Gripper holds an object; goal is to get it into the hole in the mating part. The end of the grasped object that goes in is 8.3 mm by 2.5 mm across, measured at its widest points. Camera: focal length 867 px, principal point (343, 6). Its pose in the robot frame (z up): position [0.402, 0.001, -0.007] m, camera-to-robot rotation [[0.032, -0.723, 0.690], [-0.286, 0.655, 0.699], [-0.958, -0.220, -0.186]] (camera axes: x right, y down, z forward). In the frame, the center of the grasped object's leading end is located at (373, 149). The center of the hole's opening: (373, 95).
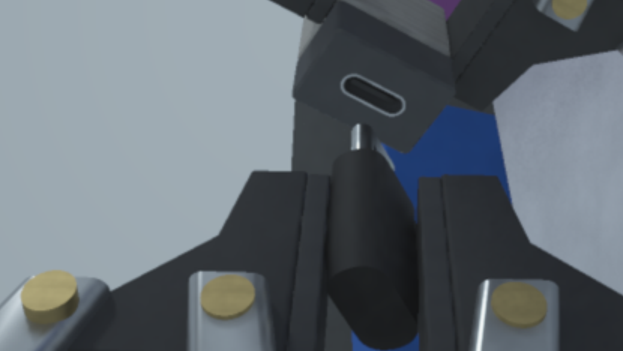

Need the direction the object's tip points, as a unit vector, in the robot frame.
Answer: [0.95, 0.29, -0.09]

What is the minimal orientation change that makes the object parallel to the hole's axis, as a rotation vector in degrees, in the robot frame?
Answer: [0, 0, 0]

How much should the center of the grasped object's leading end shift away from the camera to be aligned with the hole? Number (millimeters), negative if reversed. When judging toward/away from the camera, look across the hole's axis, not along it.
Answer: +0.1

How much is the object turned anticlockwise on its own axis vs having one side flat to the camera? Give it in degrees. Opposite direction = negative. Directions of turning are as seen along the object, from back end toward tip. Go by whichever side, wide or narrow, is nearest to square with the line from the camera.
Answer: +25

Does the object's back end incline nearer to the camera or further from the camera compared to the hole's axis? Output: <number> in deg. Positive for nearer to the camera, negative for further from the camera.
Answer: -1

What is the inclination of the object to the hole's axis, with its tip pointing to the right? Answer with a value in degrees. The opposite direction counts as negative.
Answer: 0

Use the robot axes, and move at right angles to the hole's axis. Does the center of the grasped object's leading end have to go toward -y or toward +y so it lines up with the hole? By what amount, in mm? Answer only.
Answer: 0.1 mm +y

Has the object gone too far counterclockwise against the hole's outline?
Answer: No

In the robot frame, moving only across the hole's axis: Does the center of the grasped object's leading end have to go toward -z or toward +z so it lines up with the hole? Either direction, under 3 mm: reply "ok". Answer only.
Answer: ok

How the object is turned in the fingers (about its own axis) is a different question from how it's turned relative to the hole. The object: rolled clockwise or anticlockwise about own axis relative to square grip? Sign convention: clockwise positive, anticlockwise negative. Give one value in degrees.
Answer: -26

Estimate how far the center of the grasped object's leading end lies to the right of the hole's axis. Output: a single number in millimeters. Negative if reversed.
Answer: +0.1

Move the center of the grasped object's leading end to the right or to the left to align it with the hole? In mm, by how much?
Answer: 0.1 mm left

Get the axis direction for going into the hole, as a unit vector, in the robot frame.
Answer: [0.95, 0.30, -0.09]
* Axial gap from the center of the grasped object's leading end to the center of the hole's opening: 11.6 mm
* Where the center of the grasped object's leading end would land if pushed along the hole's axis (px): (373, 94)
